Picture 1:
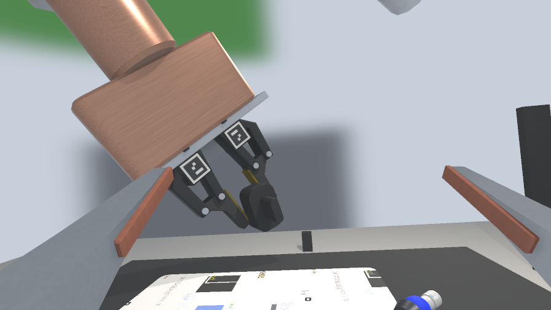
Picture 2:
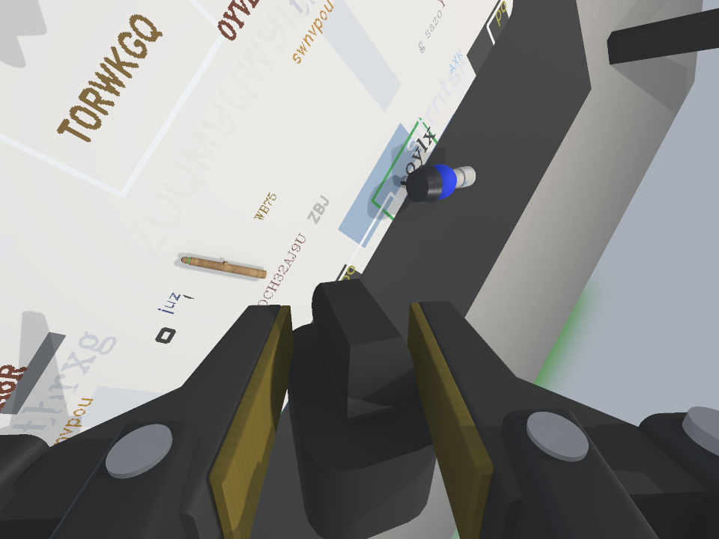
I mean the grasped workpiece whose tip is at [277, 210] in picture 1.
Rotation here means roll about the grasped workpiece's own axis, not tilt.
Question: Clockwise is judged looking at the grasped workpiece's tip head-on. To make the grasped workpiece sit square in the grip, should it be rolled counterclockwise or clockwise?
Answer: counterclockwise
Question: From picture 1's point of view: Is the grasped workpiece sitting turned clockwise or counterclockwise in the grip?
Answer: clockwise
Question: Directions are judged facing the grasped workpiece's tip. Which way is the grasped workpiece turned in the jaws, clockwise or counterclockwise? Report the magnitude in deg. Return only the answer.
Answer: 17° clockwise
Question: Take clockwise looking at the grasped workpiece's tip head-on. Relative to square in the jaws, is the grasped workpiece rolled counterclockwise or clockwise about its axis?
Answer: clockwise
